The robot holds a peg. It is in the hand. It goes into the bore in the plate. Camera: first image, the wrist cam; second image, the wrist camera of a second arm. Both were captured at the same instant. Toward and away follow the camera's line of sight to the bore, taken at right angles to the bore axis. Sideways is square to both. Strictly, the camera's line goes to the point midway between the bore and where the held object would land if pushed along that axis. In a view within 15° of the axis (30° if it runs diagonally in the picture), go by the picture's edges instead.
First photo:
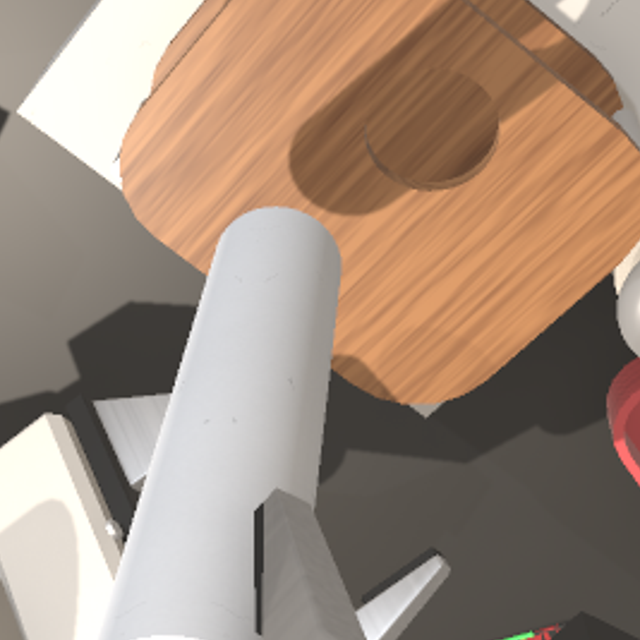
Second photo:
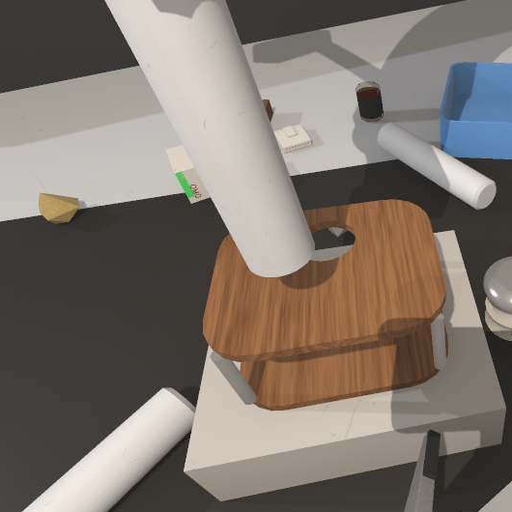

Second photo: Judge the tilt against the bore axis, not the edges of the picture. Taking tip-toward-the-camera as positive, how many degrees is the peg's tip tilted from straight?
1.5 degrees
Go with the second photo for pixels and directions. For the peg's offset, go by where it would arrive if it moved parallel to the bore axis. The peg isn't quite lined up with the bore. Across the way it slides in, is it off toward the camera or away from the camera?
toward
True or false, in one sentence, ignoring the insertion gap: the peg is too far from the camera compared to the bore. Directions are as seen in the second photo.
False, it is not too far from the camera.
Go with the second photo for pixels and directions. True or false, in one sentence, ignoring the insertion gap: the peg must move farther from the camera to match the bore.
True, it must move farther from the camera.
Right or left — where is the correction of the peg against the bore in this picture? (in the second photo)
Right
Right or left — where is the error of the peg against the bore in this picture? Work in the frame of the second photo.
Left
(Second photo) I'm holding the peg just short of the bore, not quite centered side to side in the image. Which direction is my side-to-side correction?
Rightward.
